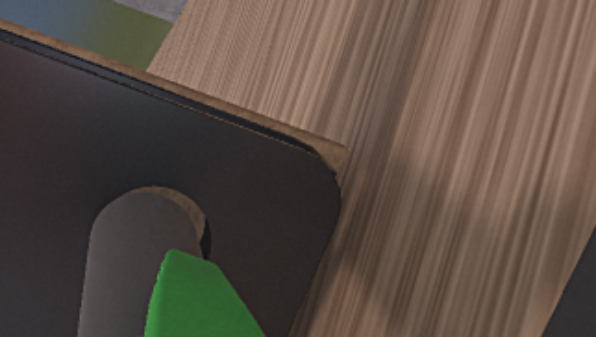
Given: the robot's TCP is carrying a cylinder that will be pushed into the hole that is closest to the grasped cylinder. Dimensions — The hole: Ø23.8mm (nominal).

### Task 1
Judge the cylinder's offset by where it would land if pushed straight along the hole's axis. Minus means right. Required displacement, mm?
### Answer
-2 mm

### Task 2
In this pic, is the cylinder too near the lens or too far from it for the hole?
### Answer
Too near

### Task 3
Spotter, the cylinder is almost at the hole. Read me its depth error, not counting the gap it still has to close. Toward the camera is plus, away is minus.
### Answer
+2 mm
